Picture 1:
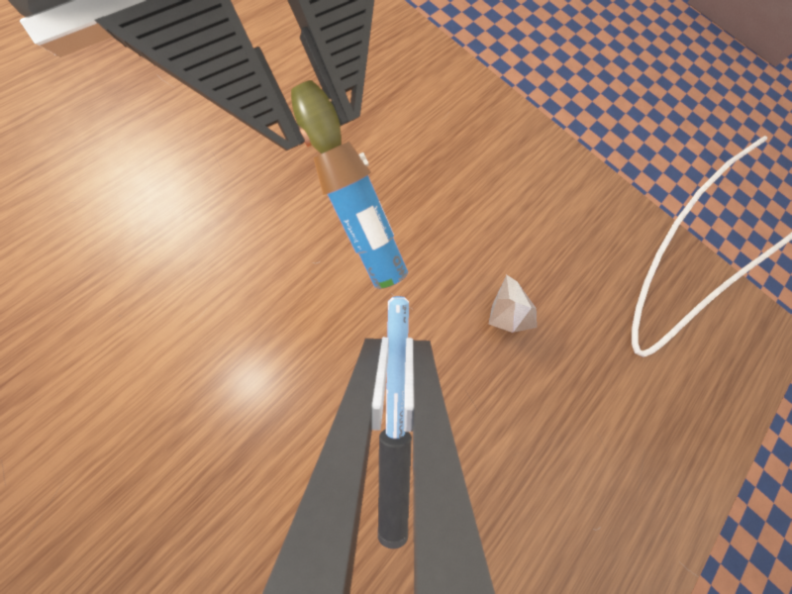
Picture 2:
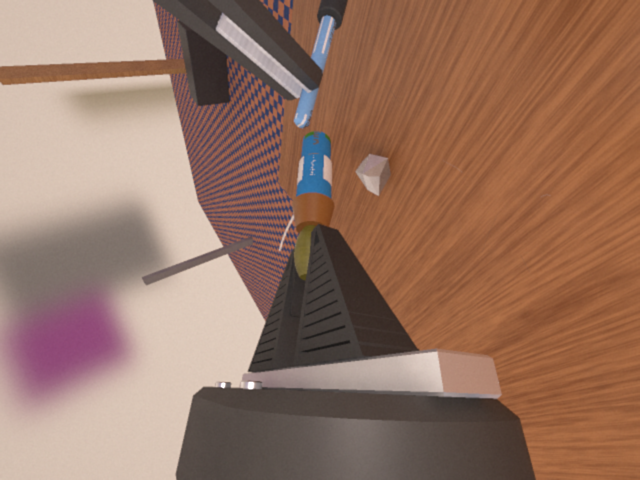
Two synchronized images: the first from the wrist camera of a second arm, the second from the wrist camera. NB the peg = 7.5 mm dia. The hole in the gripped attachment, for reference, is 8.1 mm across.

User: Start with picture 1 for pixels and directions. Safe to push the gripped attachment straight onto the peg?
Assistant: Not yet. Swing the gripped attachment's tail end 24° right and 7° to the far side, pivoting on its leading end. Move the gripped attachment 2.8 mm right and 9.5 mm to the near side. Then slide it straight on.

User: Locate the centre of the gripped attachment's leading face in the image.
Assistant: [391, 279]

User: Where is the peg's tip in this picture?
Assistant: [398, 297]

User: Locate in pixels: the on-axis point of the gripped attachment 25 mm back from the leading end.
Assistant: [363, 218]

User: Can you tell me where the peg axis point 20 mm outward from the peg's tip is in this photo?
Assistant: [400, 241]

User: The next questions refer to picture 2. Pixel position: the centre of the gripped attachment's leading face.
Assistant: [316, 142]

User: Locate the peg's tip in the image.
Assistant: [300, 125]

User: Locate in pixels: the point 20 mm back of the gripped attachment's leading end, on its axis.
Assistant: [315, 173]

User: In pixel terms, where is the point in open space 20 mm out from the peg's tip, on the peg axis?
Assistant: [290, 165]

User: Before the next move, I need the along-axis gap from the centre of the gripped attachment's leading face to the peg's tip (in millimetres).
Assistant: 4.2 mm

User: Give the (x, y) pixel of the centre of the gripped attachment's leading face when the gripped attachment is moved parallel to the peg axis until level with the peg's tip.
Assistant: [318, 134]

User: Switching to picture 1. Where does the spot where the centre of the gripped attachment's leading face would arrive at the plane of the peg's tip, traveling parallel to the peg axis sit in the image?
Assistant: [391, 290]

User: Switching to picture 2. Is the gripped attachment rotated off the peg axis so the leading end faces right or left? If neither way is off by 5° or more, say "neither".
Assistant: left

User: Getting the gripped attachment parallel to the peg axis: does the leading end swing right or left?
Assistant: right

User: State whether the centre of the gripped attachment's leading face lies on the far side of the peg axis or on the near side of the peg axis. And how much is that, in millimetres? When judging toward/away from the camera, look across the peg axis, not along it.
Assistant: far side, 2.7 mm

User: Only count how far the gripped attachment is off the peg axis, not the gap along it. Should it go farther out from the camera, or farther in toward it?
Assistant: Farther in toward the camera, 2.7 mm.
